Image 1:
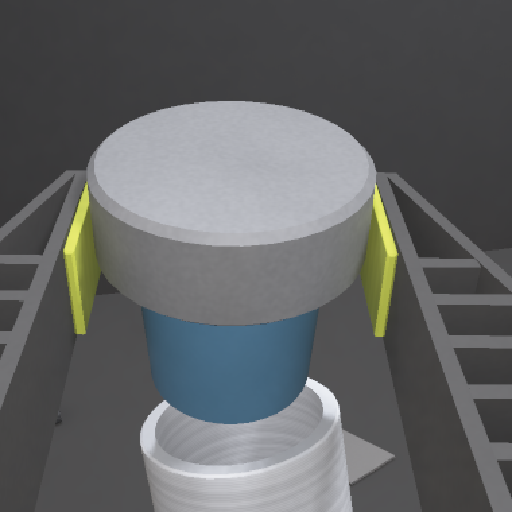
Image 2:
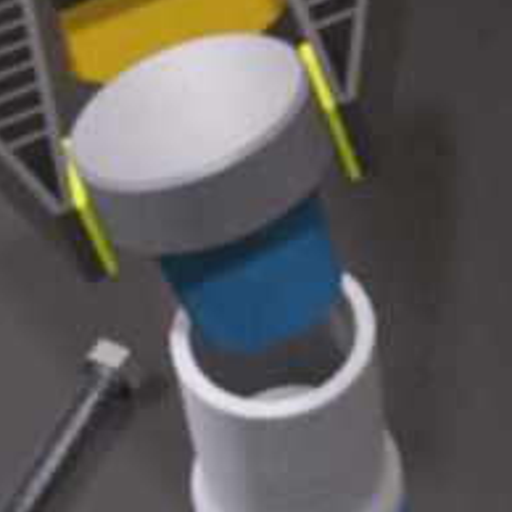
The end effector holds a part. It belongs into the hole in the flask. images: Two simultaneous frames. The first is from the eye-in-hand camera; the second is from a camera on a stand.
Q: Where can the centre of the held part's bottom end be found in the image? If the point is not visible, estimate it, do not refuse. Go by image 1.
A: [229, 363]

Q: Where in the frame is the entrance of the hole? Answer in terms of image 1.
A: [238, 416]

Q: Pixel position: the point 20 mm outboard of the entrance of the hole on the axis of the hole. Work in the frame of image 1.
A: [218, 296]

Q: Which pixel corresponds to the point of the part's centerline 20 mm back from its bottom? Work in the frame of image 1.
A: [230, 256]

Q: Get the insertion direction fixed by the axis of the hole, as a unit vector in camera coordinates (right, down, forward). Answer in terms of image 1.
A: [0.15, 0.95, 0.26]

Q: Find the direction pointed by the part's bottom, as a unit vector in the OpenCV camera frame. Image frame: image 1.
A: [-0.01, 0.83, 0.56]

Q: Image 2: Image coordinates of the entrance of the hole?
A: [272, 331]

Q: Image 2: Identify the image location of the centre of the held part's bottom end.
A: [267, 296]

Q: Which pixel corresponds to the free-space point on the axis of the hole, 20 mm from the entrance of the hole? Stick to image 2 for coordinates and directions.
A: [259, 251]

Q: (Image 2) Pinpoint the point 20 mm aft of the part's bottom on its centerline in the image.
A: [222, 191]

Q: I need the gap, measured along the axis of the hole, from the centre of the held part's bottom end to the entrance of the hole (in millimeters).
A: 9.0 mm

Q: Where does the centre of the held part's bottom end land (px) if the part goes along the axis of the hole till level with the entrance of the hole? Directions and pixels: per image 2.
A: [272, 331]

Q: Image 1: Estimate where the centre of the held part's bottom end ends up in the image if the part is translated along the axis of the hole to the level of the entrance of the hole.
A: [238, 415]

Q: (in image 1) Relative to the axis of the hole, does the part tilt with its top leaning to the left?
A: No

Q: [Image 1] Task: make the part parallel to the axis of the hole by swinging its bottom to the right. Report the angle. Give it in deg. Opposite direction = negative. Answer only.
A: 7

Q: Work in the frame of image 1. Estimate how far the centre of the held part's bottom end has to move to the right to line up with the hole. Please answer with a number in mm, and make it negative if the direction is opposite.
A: 0.0

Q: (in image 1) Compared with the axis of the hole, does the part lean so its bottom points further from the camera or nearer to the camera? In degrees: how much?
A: Further, 19°

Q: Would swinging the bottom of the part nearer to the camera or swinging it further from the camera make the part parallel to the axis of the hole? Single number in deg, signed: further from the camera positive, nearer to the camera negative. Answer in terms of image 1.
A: -19

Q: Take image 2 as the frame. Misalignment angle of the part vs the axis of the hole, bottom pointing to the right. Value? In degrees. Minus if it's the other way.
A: 11

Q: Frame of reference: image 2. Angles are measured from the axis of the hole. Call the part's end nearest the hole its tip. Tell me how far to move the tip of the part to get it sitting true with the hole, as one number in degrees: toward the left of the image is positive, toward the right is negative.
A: 11°
